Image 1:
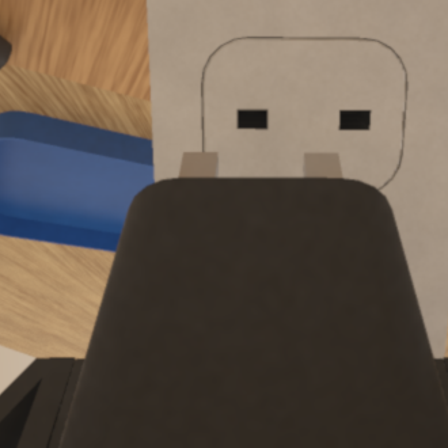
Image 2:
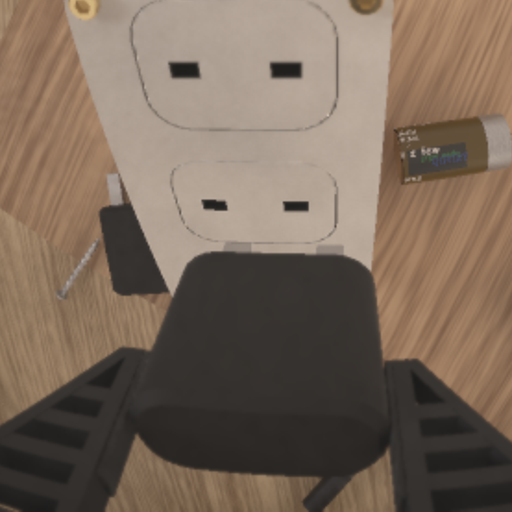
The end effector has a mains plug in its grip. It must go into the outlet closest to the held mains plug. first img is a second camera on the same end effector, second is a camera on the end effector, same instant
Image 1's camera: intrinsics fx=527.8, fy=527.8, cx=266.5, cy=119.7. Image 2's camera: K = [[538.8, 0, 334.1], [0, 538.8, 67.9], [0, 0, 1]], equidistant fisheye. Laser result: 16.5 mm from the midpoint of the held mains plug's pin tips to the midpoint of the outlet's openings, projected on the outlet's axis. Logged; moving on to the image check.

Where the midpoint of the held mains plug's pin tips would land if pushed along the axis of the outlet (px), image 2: (287, 198)
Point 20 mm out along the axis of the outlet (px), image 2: (247, 269)
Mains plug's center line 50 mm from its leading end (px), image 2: (260, 410)

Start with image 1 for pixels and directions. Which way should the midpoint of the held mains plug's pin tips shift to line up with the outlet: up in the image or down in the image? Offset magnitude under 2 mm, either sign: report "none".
Up

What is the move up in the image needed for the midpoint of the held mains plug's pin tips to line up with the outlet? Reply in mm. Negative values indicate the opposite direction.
3.5
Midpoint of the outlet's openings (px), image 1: (303, 119)
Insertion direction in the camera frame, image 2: [-0.01, -0.59, 0.81]
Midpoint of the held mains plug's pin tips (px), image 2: (284, 249)

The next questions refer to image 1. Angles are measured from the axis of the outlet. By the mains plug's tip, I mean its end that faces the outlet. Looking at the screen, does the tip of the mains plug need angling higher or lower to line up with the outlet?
Lower

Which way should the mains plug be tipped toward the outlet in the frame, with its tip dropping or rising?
dropping
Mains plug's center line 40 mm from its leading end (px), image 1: (259, 365)
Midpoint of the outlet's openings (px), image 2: (254, 206)
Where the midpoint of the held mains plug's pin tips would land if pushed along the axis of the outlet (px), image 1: (261, 135)
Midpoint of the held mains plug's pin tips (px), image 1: (260, 159)
